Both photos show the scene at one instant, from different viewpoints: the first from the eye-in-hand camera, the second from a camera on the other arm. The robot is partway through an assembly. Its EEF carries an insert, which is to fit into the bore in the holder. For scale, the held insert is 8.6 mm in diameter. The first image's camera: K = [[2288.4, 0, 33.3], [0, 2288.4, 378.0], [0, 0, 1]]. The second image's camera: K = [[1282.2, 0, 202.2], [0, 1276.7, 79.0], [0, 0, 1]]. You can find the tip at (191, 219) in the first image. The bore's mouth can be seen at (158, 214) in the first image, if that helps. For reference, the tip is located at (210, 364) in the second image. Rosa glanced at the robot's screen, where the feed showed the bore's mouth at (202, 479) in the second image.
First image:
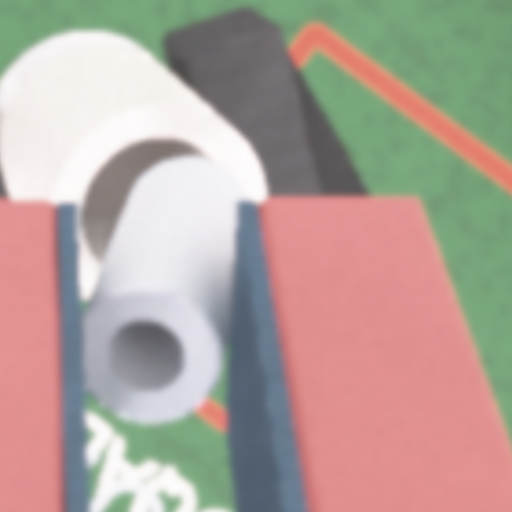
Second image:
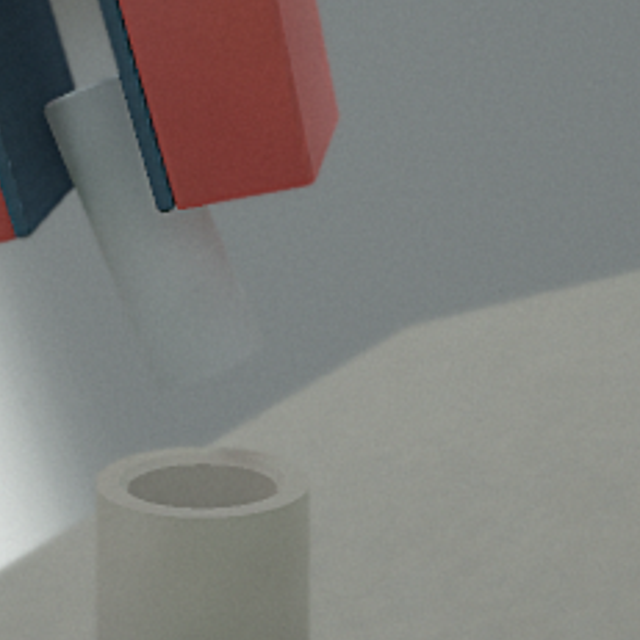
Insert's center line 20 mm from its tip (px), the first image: (151, 339)
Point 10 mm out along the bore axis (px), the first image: (198, 259)
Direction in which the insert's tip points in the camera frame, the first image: [0.18, -0.41, 0.90]
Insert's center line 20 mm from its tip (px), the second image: (107, 114)
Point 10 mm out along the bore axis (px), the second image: (202, 341)
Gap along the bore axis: 7.8 mm
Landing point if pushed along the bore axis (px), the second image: (210, 470)
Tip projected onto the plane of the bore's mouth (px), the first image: (159, 186)
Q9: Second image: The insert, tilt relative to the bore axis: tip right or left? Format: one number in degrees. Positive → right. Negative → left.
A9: 22
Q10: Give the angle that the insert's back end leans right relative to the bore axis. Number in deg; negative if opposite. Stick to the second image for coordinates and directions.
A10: -22
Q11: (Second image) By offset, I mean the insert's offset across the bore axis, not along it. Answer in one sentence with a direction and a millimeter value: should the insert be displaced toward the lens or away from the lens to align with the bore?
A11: It should be displaced 2.0 mm toward the lens.
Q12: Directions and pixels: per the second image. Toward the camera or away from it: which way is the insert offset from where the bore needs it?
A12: Away
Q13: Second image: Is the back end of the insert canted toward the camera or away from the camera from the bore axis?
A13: Away
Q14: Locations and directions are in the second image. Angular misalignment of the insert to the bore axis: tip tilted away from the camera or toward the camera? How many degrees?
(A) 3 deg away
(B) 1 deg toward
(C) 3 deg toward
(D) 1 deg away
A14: C
